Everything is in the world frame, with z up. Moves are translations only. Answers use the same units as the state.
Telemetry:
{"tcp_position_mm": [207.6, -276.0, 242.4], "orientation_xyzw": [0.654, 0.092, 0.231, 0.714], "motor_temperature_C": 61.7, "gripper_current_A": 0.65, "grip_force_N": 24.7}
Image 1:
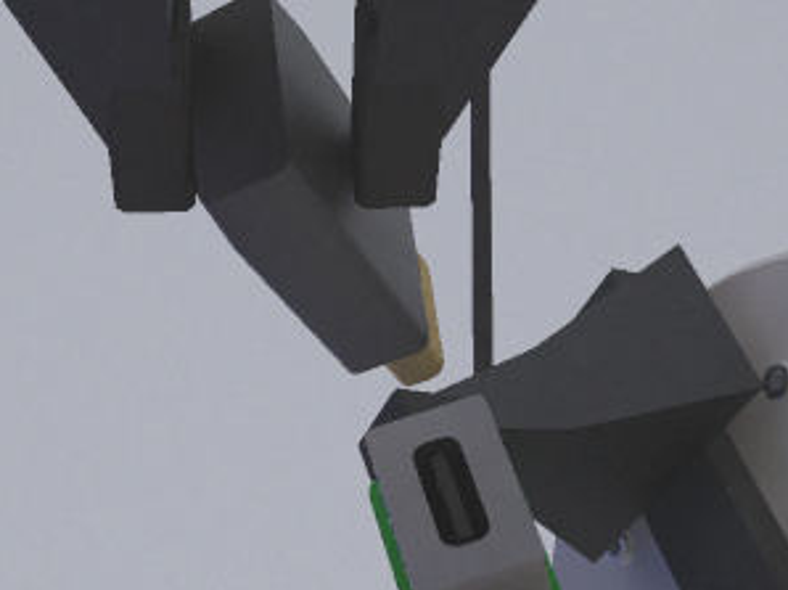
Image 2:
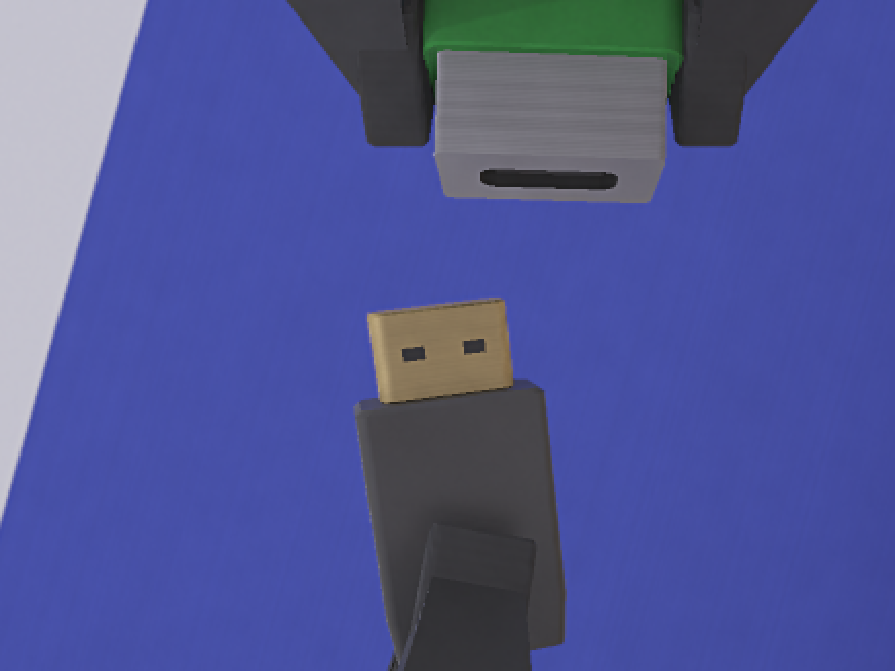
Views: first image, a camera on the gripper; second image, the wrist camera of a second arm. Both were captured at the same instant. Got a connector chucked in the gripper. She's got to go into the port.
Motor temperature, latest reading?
61.7 C
